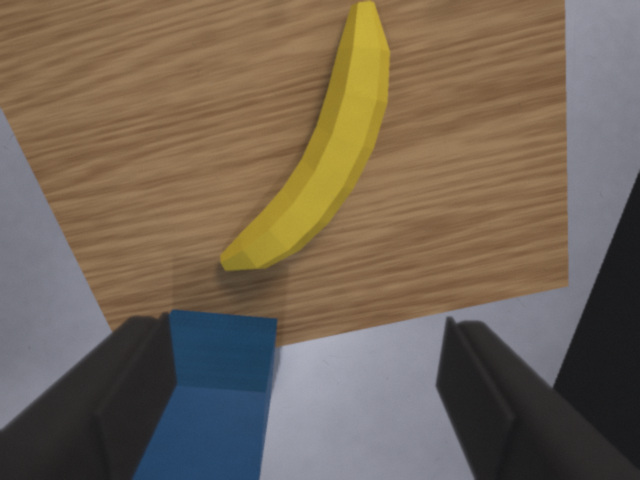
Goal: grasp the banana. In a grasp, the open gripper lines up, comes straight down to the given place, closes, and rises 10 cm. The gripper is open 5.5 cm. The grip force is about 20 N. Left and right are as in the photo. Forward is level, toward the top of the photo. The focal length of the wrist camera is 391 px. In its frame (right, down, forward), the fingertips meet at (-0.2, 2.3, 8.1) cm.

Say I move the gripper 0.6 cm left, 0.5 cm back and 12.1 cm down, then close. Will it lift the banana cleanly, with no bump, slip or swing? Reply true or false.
true

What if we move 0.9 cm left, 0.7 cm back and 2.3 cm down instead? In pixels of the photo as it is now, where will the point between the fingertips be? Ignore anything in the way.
(274, 319)

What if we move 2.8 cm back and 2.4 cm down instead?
(310, 380)
